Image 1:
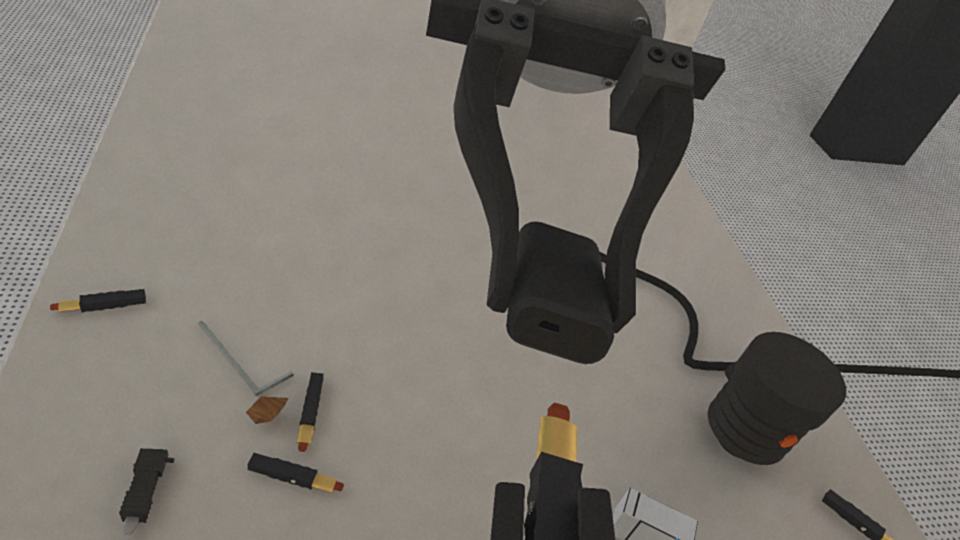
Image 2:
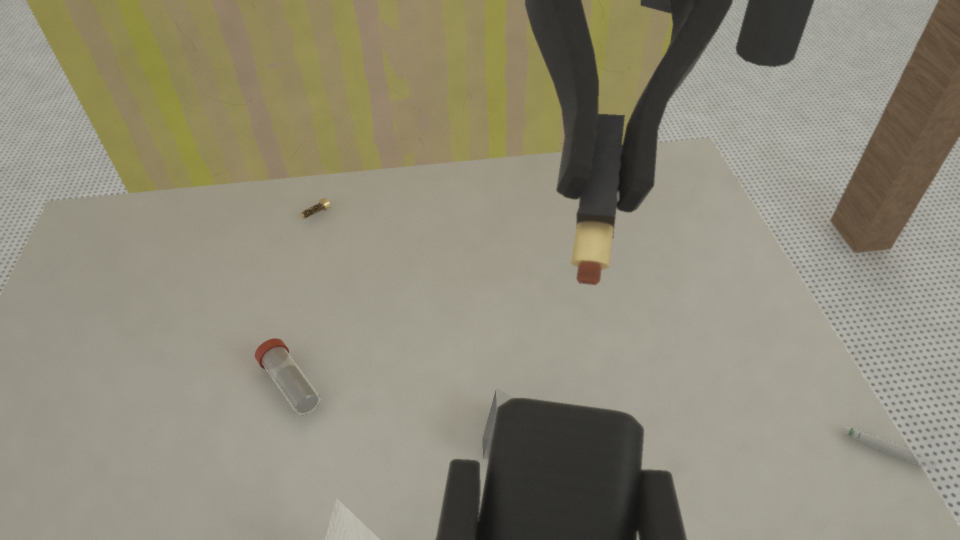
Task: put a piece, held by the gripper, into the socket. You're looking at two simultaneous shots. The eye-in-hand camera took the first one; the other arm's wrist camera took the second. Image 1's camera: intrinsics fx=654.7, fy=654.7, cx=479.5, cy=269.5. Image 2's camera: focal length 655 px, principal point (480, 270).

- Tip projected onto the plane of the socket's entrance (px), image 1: (557, 337)
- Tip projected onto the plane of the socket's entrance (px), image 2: (572, 414)
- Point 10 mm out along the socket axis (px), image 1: (549, 348)
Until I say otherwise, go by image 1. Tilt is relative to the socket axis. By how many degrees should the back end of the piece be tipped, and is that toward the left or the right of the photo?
4°, toward the right.
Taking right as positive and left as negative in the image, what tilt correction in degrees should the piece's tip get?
-4°
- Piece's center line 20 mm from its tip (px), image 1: (554, 487)
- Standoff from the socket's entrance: 28 mm
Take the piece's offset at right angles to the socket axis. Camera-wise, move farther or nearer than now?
Nearer
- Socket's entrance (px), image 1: (549, 326)
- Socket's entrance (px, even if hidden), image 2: (587, 413)
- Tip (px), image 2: (587, 282)
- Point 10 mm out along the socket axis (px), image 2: (593, 361)
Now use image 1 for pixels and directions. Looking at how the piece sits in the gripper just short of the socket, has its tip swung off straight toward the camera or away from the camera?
Its tip has swung 11° toward the camera.
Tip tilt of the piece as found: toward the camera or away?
As found, the tip is tilted 11° toward the camera.
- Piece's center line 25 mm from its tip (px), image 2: (599, 197)
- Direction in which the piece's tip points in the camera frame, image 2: [-0.20, 0.77, -0.61]
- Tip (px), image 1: (560, 405)
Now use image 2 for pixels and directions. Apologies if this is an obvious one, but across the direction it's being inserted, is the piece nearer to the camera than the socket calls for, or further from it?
further
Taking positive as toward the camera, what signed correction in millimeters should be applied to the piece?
+2 mm
